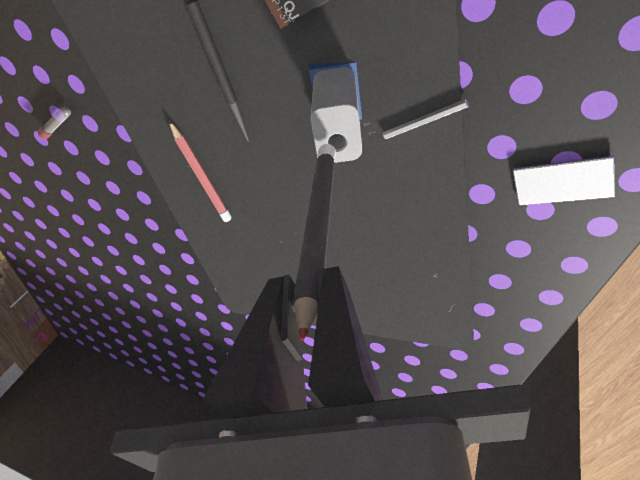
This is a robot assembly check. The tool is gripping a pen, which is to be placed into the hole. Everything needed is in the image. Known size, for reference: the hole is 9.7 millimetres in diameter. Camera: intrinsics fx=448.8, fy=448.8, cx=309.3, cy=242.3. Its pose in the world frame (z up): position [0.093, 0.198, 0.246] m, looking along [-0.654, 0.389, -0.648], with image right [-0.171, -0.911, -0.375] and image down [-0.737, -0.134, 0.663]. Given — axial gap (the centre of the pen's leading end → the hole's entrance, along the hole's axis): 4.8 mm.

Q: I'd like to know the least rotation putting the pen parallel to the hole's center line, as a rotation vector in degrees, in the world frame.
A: [1, -7, -3]
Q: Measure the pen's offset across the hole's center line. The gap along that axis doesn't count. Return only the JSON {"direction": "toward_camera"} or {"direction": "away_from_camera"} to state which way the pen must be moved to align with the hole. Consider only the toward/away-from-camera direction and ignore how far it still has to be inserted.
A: {"direction": "toward_camera"}
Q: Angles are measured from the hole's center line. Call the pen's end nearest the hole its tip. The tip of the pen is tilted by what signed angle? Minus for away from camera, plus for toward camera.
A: -8°
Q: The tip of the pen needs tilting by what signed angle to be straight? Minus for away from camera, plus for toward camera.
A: +8°
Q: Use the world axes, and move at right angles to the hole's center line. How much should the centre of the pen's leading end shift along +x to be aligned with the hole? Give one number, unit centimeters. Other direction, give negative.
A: 0.16
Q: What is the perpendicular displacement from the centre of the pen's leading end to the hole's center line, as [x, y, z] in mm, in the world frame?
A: [1.6, -5.2, -1.9]
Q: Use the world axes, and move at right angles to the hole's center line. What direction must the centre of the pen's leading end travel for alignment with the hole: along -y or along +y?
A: -y
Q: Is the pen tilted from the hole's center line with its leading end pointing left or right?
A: Right
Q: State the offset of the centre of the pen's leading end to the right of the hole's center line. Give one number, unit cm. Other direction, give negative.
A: -0.52
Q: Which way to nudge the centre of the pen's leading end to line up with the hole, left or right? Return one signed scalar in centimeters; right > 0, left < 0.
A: 0.52
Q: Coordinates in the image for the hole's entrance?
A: [336, 142]
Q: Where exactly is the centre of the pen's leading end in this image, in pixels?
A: [326, 151]
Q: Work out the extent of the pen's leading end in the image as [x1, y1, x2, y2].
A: [320, 144, 333, 157]
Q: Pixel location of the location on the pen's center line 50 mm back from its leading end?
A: [321, 196]
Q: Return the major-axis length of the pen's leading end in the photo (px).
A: 14 px
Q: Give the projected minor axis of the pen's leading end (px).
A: 13 px
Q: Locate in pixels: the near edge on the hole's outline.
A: [337, 134]
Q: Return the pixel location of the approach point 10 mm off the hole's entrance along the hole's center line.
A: [337, 152]
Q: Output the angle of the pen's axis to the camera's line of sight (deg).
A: 23 degrees
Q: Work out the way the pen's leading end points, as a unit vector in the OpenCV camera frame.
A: [0.08, -0.56, 0.82]
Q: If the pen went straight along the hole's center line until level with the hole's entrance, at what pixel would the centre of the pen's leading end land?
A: [327, 146]
